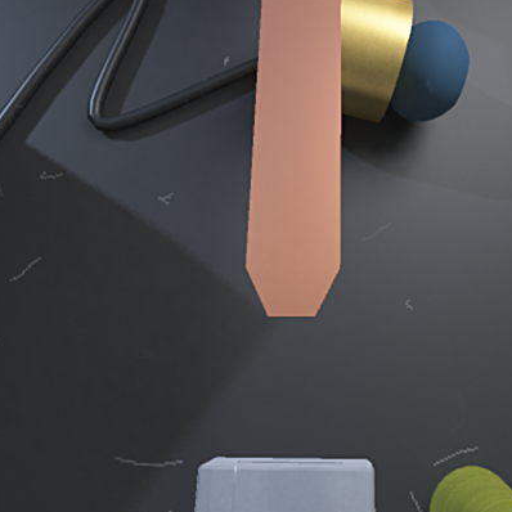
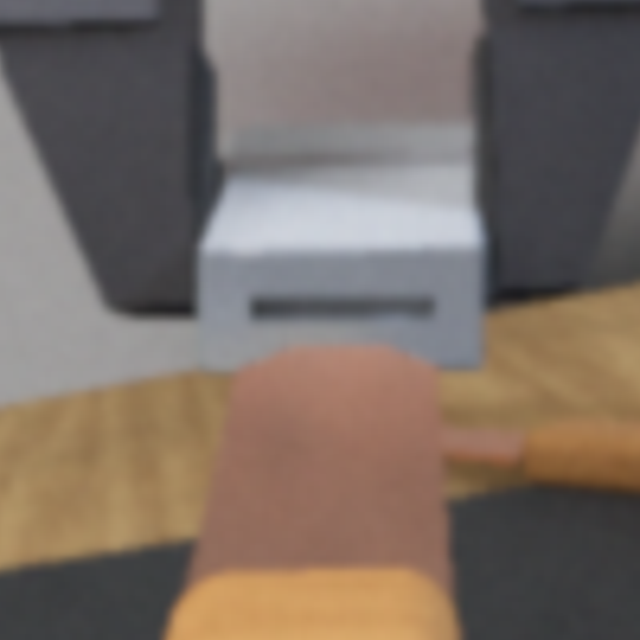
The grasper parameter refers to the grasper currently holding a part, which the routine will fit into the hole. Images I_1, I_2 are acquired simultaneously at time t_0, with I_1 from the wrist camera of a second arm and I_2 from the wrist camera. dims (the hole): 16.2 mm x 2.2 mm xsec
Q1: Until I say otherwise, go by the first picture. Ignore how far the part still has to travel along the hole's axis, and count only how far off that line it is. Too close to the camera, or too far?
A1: Too close.
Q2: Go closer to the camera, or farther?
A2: Farther.
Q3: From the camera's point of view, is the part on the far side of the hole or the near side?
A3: The near side
